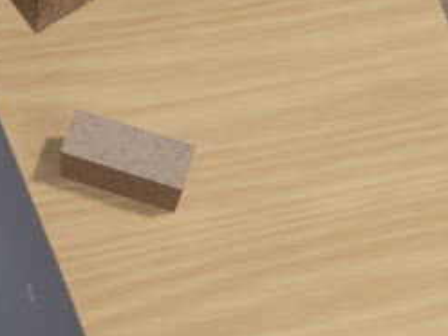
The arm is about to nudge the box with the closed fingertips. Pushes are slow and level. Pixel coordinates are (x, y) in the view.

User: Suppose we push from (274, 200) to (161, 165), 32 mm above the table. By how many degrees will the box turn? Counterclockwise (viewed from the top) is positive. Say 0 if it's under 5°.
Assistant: 0
